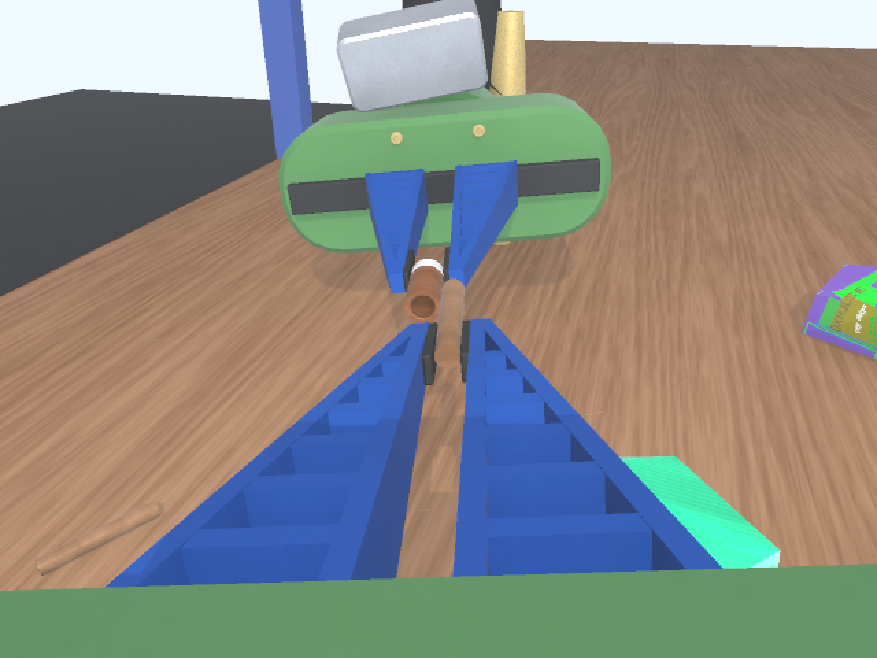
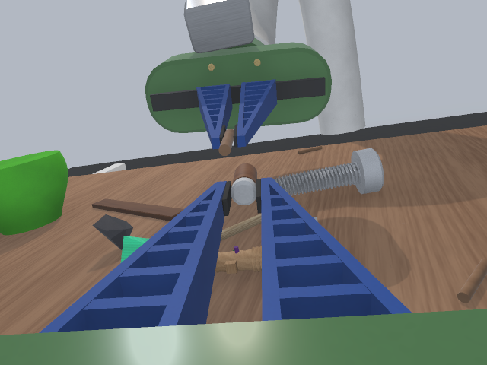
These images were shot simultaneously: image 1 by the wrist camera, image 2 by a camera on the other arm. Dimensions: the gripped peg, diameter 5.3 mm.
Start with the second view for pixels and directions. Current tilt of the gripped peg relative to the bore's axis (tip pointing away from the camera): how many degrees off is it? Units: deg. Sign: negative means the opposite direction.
+1
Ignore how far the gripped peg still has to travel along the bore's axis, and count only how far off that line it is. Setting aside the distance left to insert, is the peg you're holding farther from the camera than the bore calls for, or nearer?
Nearer
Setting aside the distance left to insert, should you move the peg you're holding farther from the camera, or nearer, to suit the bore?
Farther
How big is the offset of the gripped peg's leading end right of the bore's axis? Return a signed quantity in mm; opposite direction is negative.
-11.3
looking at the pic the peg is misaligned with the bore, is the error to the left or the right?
to the left
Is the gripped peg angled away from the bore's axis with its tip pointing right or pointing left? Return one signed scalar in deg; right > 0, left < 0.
0
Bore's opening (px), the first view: [422, 307]
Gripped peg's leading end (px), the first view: [453, 289]
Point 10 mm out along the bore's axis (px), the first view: [419, 324]
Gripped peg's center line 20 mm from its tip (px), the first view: [450, 324]
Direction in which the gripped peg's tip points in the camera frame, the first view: [0.05, -0.43, 0.90]
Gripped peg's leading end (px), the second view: [224, 150]
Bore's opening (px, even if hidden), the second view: [245, 174]
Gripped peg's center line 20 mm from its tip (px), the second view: [228, 139]
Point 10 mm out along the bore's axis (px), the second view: [246, 167]
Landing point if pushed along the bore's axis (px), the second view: [222, 155]
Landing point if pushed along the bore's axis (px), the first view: [454, 273]
